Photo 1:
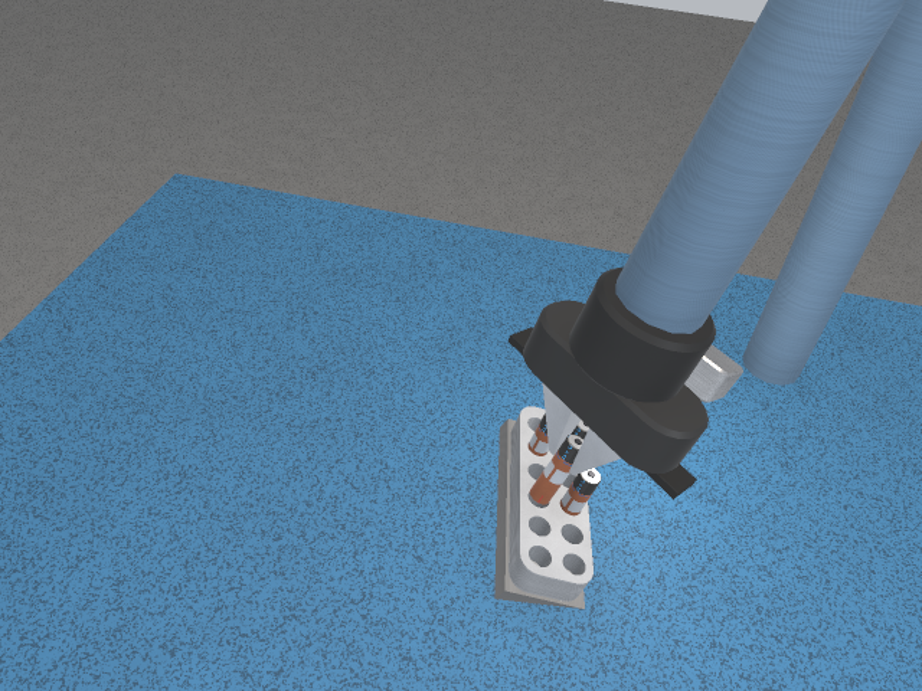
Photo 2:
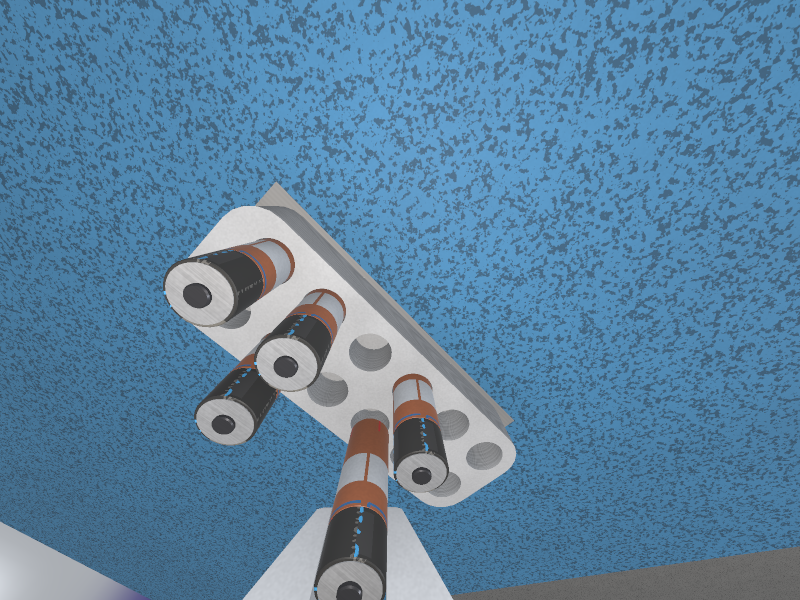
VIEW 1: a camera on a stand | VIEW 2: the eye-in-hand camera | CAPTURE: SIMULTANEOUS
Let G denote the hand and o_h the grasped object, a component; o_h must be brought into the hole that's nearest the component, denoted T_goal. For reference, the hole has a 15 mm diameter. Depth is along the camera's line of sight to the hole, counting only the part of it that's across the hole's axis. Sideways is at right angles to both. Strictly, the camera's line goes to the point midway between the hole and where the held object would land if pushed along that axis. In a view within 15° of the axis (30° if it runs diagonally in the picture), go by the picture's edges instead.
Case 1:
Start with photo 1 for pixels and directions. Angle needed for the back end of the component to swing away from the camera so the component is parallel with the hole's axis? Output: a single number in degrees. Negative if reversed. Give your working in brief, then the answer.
Tip at (539, 496)
50 mm back along its center line: (577, 442)
If it were straight, that would be at (568, 447)
The difference has a component of 10.1 px away from the camera
At about 1.1 px/mm, that's 10.1 / 1.1 = 9.2 mm
Its back end leans asin(9.2 / 50) = 11° that way, so its tip points toward the camera
=> -11

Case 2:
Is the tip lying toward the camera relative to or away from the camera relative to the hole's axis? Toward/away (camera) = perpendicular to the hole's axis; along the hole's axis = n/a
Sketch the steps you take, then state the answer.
Photo 1: tip at (539, 496), hole at (539, 498)
Photo 2: tip at (369, 435), hole at (370, 424)
Let g be the gap along the axis, d the offset away from photo 1's camera, and s the offset to the right in photo 1
s ≈ -0.5 mm
In photo 1 it looks 1.2 mm out along the axis: 0.68 g + 0.73 d = 1.2
In photo 2 it looks 3.8 mm out along the axis: 0.68 g - 0.67 d - 0.31 s = 3.8
Solving: g = 3.6 mm, d = -1.7 mm
=> Toward

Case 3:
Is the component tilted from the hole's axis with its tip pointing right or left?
Left
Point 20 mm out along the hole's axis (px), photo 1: (550, 479)
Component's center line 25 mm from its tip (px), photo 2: (362, 489)
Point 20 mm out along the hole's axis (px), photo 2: (365, 471)
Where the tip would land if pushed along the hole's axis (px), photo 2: (370, 428)
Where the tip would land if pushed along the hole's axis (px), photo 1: (537, 499)

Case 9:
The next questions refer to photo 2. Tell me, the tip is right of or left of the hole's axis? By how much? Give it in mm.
Right, 0.3 mm
